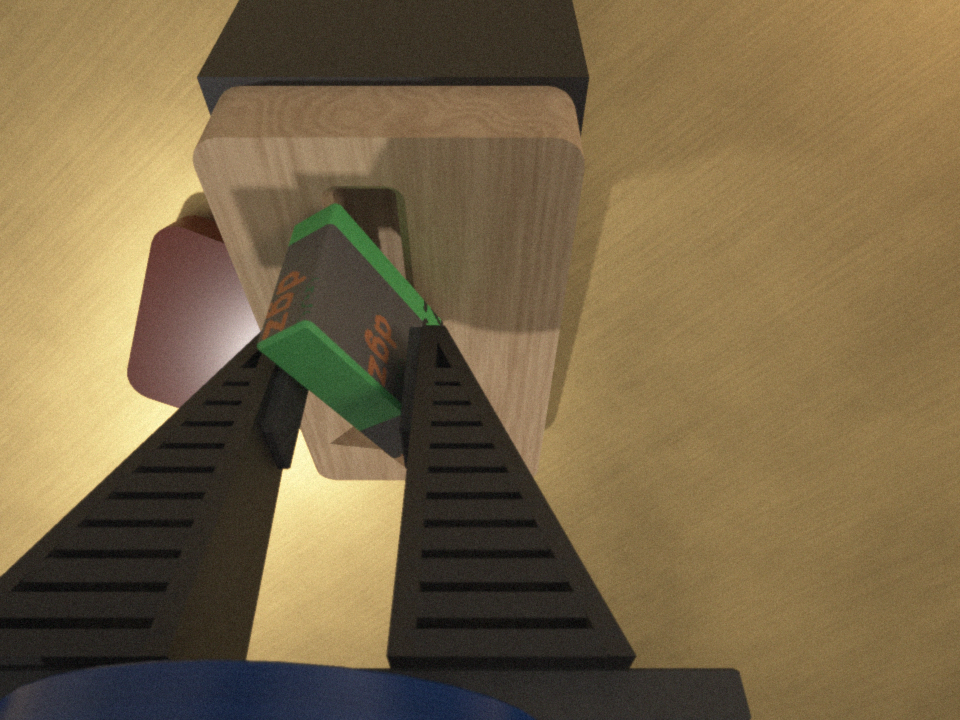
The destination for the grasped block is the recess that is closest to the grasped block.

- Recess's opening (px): (374, 269)
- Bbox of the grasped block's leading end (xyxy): [297, 203, 440, 337]
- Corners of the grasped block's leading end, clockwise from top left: (297, 226), (337, 203), (440, 321), (405, 337)
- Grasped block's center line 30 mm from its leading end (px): (358, 377)
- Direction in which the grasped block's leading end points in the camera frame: [-0.01, -0.74, 0.68]
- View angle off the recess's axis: 44 deg
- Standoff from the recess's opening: 2 mm
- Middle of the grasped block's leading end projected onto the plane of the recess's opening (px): (375, 269)
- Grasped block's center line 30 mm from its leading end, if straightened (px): (359, 385)
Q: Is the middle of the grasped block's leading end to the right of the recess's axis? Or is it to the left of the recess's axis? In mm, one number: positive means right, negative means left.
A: 0
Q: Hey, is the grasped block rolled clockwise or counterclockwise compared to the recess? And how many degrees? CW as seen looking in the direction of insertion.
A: Counterclockwise, 31 deg
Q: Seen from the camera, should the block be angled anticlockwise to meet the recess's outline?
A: No
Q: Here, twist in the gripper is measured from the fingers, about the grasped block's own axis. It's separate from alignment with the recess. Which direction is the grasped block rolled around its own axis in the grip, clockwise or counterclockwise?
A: Counterclockwise
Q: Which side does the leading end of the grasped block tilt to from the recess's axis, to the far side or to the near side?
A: Far side
